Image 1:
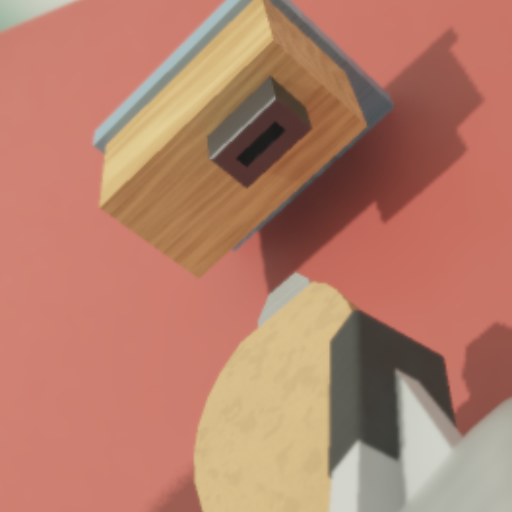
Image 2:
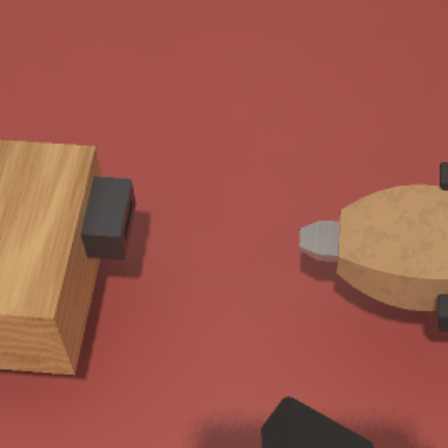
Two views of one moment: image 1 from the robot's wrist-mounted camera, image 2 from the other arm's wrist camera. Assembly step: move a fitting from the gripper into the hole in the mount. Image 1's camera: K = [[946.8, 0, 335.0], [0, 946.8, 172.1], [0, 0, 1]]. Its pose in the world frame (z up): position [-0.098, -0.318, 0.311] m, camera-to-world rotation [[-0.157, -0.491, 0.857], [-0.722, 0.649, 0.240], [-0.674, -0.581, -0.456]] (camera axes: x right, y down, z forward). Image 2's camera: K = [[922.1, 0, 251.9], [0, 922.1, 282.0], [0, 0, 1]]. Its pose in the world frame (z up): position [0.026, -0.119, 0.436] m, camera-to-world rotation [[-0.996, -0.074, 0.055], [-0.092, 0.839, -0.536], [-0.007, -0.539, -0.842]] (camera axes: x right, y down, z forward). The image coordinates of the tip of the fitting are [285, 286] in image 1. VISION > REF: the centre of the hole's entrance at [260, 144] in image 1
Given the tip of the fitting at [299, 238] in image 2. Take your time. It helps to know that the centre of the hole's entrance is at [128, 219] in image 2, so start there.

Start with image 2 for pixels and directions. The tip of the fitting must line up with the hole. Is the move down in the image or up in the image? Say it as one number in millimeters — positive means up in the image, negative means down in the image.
1.9
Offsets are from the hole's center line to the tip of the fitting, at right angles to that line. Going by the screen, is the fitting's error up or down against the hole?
The error is down on the screen.
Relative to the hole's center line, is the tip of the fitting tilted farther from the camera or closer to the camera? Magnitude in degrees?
Closer, 0.3°
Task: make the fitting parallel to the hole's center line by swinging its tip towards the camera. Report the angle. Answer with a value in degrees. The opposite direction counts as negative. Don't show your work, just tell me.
-0.3
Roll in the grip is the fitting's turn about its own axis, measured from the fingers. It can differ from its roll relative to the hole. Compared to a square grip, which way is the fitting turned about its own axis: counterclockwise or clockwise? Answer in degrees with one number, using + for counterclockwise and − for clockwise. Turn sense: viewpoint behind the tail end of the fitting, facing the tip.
-14.8
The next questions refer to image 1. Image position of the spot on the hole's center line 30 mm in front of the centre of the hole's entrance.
[275, 222]
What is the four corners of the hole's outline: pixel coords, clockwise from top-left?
[235, 158], [275, 121], [286, 130], [246, 167]
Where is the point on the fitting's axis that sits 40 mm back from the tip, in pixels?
[321, 470]
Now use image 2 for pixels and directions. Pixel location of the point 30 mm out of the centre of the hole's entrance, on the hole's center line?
[239, 227]
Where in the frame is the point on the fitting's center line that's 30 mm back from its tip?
[412, 246]
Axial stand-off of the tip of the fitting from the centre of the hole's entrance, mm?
46.5 mm
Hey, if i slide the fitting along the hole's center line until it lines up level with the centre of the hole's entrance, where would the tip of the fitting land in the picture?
[128, 226]
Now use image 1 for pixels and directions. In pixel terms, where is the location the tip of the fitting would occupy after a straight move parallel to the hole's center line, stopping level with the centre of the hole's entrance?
[260, 152]
